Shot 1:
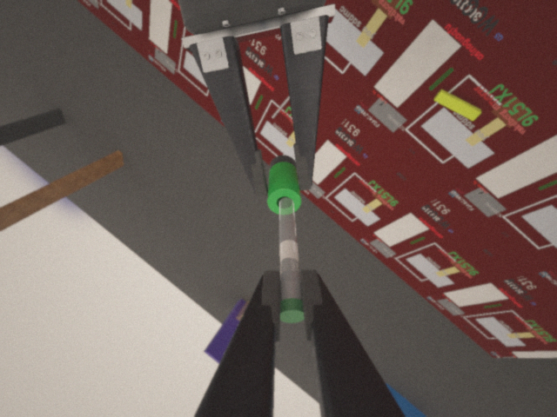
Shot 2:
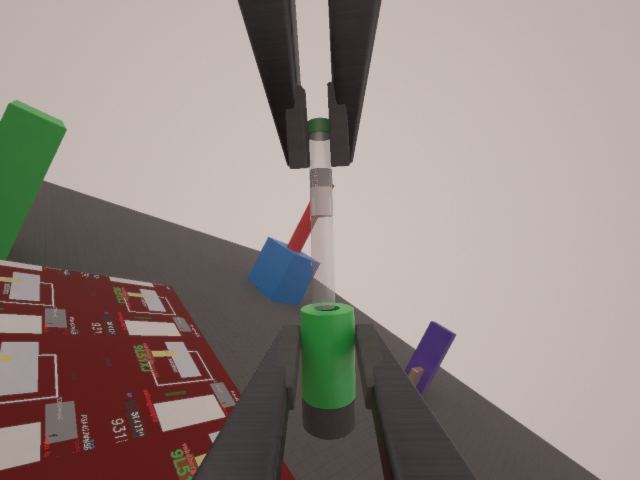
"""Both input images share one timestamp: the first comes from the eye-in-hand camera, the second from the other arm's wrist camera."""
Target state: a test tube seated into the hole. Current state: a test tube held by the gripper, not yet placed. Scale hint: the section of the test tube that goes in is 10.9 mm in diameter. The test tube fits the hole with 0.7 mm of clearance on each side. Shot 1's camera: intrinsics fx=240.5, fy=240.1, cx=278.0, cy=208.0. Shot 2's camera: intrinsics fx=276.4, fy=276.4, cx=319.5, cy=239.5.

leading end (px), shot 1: [286, 202]
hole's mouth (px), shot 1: [284, 202]
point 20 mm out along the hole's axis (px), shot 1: [284, 220]
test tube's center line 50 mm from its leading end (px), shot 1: [288, 252]
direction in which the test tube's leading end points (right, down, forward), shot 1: [-0.01, -0.64, 0.77]
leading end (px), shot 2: [323, 307]
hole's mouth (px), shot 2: [327, 308]
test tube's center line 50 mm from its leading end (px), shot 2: [321, 204]
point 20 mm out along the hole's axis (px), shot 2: [326, 266]
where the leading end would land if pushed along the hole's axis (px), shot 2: [323, 308]
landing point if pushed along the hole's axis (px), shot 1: [286, 202]
